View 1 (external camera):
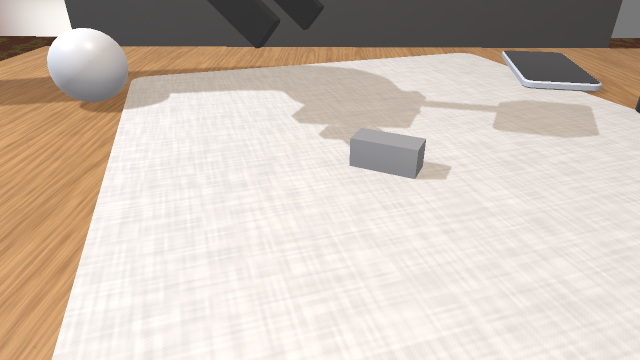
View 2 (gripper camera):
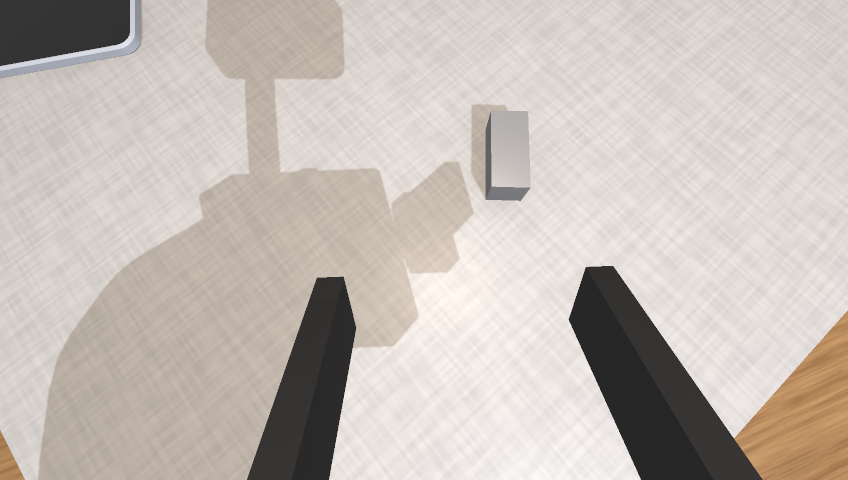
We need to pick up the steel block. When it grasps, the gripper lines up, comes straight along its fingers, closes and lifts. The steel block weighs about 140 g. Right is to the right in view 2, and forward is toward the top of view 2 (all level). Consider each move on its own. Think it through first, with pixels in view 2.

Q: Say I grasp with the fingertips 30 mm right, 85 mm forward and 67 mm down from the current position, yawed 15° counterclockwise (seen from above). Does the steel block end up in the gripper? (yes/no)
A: Open fingertips: (442, 168) and (560, 133)
Their height above the table: 13 mm
Way in: clear.
The fingers overlap it by 24 mm from their tips.
Width at the pads: 29 mm
Once gripped, the pads press on it head-on.
Weight: about 140 g
Center of mass: (506, 156)
The pads can hold that.
Answer: yes

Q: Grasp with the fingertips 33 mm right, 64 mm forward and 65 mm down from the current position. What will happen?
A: Open fingertips: (444, 187) and (574, 181)
Their height above the table: 15 mm
Way in: clear.
The fingers overlap it by 7 mm from their tips.
Width at the pads: 20 mm
Once gripped, the pads press on it head-on.
Weight: about 140 g
Center of mass: (506, 156)
The pads can hold that.
Answer: It's held firmly, and lifts cleanly.
